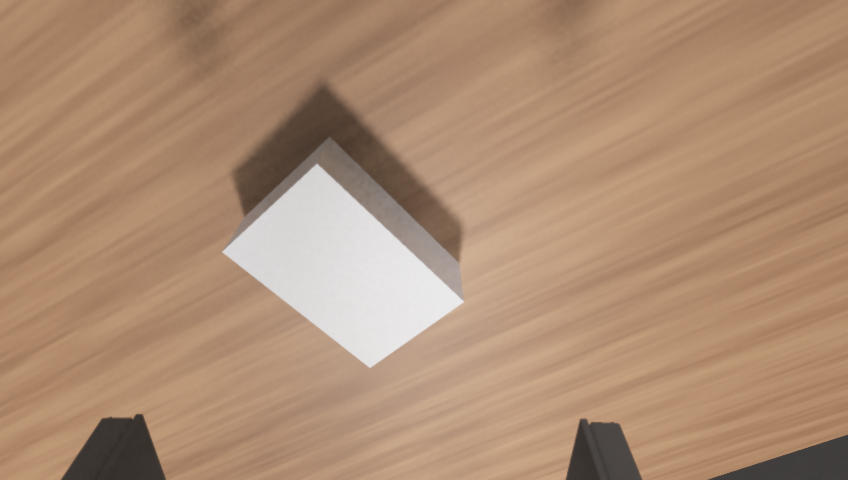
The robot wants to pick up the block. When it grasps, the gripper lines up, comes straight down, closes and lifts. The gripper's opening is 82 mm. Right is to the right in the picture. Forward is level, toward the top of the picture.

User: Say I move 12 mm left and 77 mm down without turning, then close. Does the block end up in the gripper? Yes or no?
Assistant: Yes

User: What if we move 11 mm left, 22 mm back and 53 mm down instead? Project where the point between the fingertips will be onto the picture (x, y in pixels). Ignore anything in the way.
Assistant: (349, 353)

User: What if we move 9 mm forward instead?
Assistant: (362, 421)

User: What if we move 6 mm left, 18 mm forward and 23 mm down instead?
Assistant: (342, 306)
